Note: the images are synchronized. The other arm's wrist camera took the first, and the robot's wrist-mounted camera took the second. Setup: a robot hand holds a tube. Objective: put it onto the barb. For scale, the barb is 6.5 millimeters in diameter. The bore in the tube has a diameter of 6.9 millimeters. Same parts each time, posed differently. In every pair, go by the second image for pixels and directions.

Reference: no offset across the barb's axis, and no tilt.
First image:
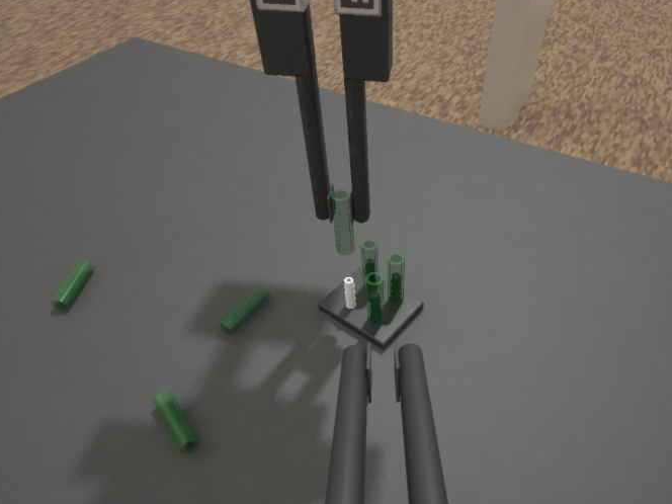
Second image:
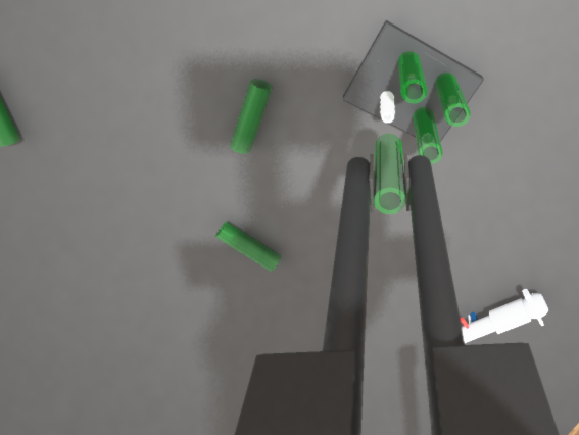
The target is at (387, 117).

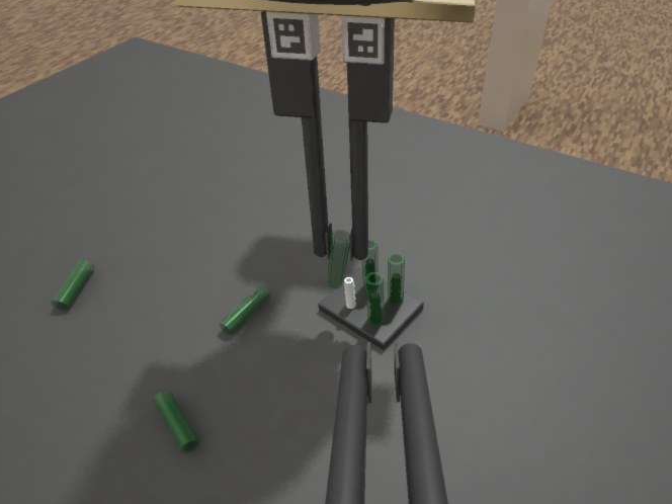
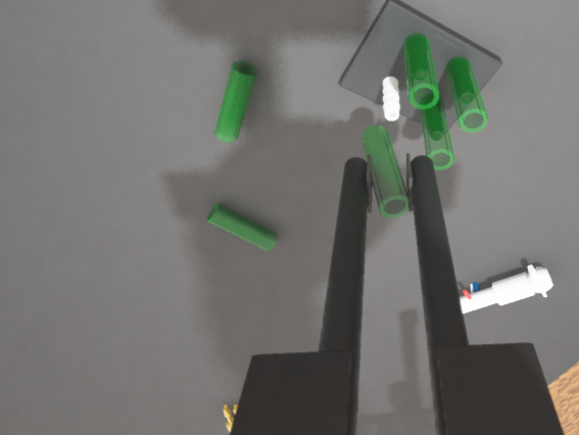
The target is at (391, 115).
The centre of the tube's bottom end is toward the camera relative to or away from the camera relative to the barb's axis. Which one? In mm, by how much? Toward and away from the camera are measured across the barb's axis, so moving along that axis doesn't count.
6.7 mm away
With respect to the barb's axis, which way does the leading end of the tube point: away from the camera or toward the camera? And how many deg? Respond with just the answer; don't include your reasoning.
0°
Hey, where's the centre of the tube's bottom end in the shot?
(374, 135)
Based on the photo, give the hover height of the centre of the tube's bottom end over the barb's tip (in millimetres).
4.0

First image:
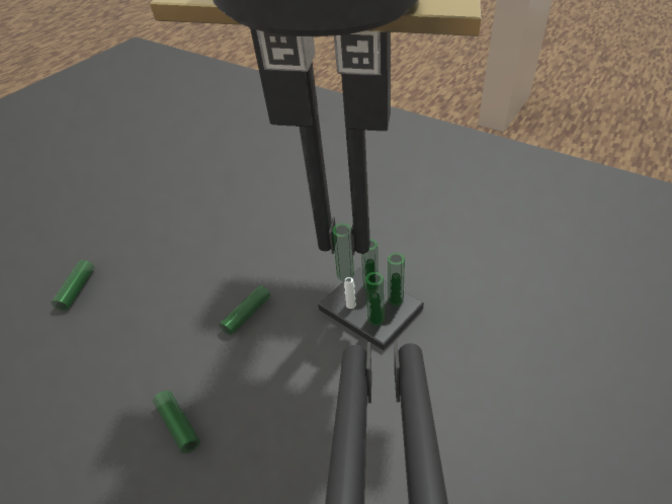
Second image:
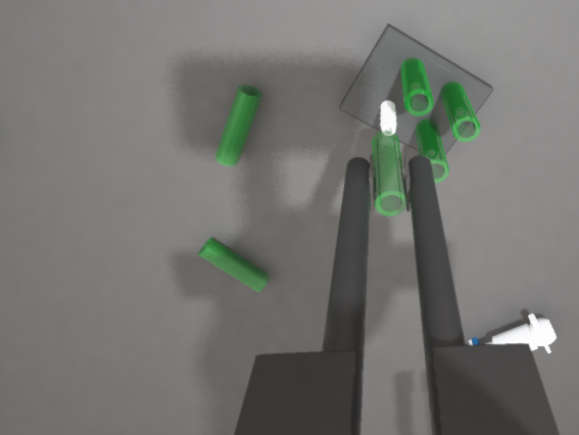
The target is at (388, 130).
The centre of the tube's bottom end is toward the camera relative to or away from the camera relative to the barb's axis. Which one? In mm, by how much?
1.7 mm away
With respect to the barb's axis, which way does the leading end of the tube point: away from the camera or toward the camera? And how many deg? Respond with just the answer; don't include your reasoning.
5° toward
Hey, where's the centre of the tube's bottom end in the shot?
(385, 141)
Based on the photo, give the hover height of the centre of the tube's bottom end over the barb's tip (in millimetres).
6.2

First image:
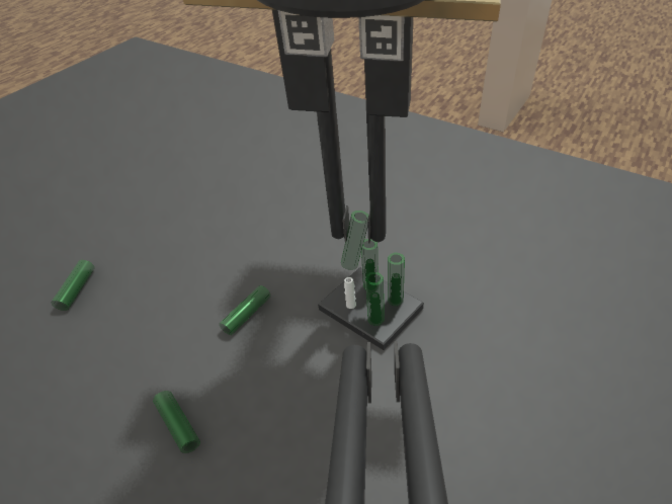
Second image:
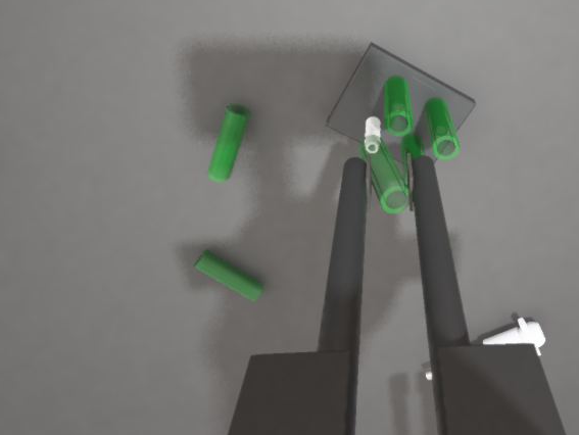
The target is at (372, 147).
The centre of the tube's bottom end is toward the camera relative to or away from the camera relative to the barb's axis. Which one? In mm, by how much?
5.1 mm toward
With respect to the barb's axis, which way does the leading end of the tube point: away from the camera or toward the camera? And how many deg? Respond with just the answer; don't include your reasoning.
2° away
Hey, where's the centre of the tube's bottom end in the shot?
(371, 146)
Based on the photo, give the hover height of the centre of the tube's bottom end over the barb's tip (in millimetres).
8.4
